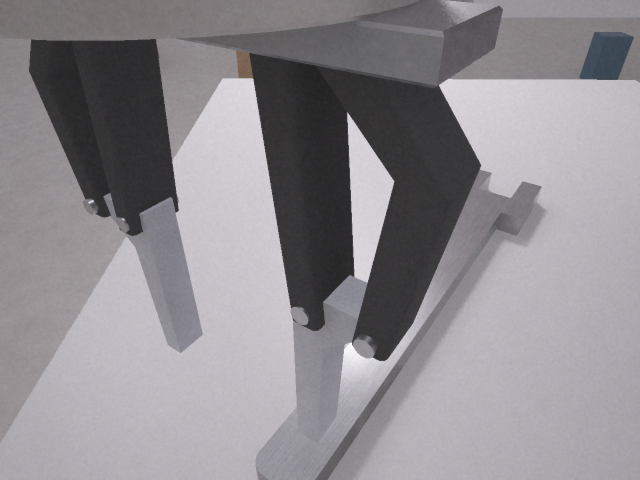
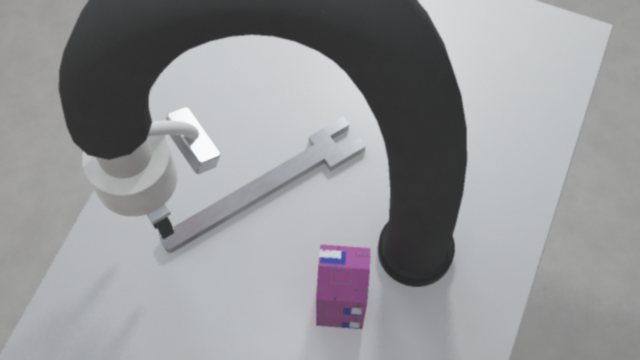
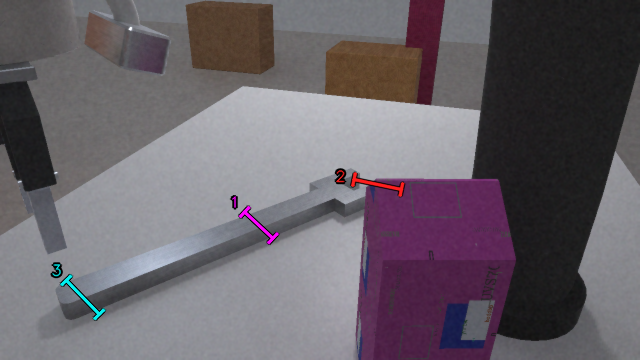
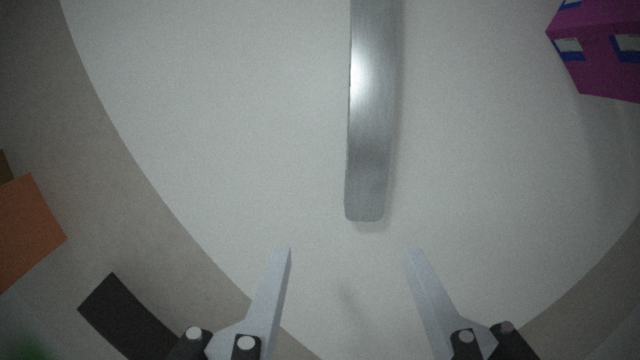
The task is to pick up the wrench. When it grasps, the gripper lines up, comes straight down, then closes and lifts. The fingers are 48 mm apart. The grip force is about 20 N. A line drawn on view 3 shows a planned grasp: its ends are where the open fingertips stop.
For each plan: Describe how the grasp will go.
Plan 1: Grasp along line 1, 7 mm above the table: It's held firmly, and lifts cleanly.
